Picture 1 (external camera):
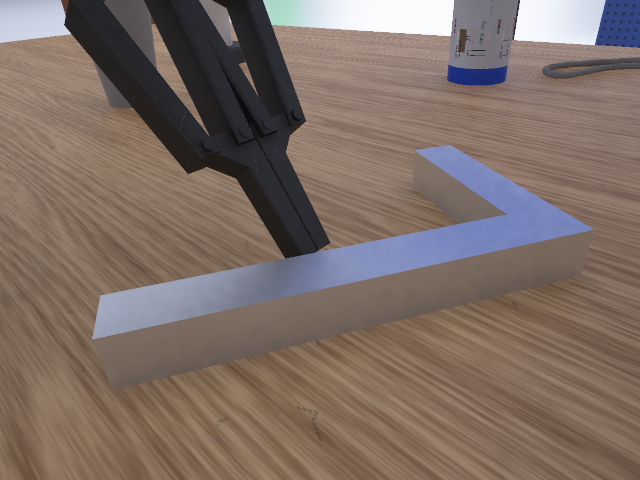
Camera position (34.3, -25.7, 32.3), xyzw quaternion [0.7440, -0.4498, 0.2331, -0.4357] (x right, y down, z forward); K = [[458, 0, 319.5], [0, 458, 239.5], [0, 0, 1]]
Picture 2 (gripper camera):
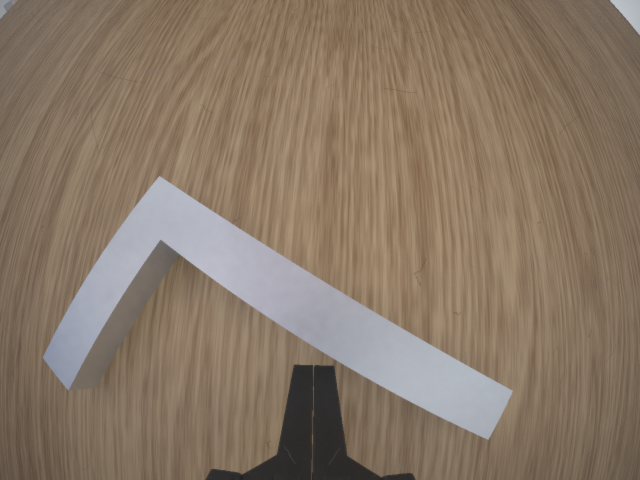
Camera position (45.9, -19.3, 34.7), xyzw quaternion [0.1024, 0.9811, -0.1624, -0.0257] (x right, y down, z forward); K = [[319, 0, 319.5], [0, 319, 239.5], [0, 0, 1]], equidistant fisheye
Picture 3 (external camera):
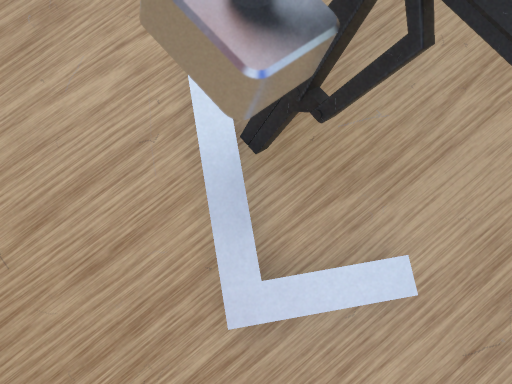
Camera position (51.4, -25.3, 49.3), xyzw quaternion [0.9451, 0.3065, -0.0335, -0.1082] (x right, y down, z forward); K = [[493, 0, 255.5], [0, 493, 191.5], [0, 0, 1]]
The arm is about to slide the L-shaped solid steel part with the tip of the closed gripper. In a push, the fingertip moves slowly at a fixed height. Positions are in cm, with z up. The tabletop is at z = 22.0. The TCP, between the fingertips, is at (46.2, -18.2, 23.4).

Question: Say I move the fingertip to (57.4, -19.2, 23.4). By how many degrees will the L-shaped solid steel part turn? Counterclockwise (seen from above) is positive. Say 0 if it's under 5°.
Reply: -7

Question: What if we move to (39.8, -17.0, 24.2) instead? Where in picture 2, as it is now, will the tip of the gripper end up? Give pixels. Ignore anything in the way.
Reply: (496, 361)

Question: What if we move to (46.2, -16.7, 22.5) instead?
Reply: (322, 411)

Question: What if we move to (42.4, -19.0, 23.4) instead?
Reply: (411, 330)

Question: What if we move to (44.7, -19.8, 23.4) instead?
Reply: (345, 324)
